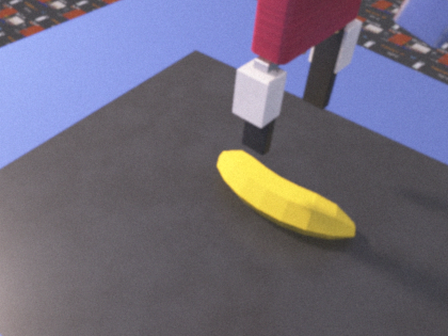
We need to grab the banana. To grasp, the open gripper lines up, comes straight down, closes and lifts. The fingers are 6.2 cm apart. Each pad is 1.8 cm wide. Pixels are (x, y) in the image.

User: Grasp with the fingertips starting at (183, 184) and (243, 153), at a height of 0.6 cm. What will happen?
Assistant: It's held firmly, and lifts cleanly.
